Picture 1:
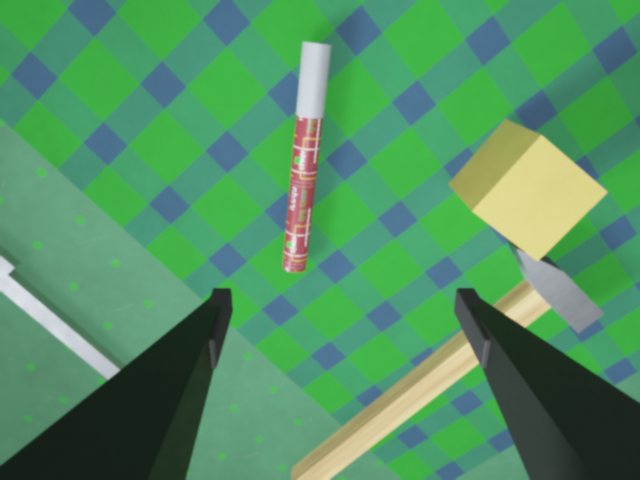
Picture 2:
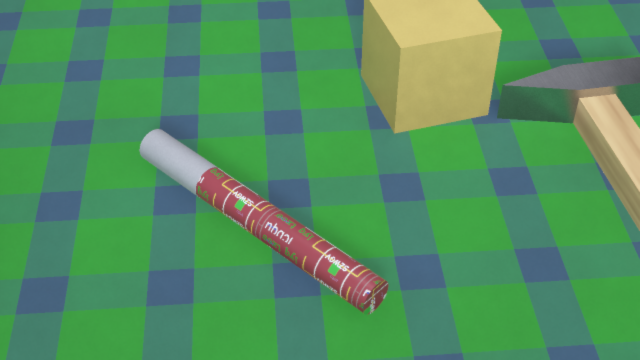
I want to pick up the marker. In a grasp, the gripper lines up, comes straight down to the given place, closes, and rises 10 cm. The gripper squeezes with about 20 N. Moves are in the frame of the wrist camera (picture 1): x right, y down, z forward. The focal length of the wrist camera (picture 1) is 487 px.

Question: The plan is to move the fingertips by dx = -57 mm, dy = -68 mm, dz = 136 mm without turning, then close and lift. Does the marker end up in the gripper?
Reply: No.

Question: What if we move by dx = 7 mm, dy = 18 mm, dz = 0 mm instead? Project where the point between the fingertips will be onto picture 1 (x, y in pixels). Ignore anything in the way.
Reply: (363, 352)

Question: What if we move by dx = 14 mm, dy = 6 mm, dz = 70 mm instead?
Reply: (365, 293)
